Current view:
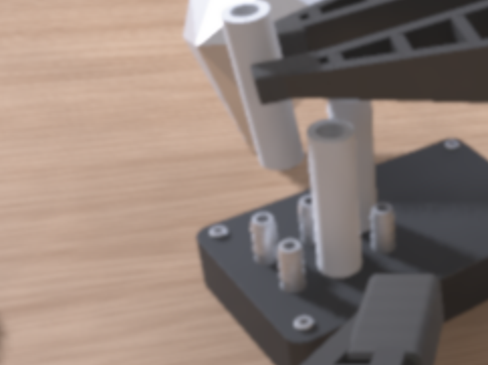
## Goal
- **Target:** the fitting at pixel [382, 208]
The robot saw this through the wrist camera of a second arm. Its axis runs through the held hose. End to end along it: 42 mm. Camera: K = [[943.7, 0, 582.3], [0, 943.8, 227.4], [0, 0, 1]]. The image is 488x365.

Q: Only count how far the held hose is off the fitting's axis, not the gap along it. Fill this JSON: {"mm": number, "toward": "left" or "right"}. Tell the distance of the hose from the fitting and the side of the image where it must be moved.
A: {"mm": 24.3, "toward": "right"}

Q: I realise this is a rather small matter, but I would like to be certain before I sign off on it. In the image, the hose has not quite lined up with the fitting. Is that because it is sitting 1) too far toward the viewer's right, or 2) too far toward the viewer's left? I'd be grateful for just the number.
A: 2

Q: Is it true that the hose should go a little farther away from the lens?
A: No

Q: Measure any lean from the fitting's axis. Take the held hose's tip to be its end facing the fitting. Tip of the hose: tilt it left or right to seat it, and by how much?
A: Left by 7°
